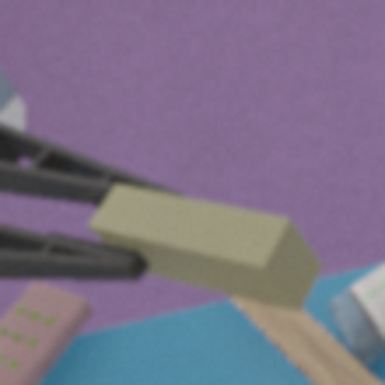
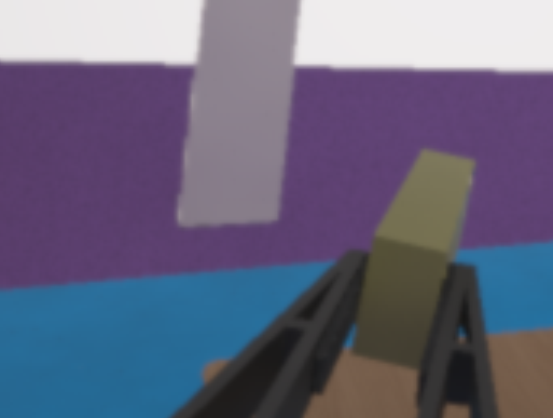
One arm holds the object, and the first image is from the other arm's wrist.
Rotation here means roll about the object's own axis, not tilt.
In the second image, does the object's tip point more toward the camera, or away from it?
away
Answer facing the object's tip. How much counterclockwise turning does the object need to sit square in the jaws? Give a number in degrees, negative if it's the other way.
-6
